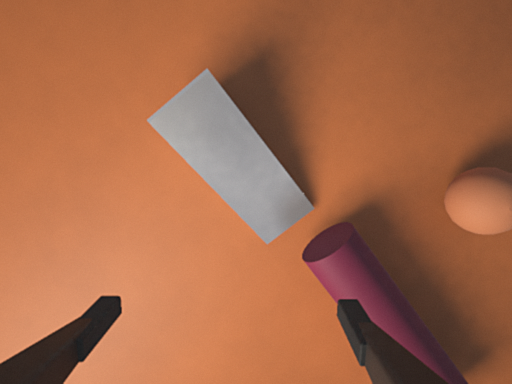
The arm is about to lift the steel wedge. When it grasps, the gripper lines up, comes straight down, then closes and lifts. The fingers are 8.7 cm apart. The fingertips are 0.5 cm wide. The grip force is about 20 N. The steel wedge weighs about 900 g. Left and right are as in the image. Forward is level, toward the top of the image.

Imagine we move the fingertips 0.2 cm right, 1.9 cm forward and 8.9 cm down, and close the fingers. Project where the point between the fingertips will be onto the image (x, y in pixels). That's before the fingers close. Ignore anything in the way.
(243, 210)

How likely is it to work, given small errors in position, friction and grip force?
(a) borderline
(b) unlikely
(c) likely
b

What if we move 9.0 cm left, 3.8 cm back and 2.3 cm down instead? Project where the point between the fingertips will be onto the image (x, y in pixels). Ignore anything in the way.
(55, 351)

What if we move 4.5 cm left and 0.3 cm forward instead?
(117, 298)
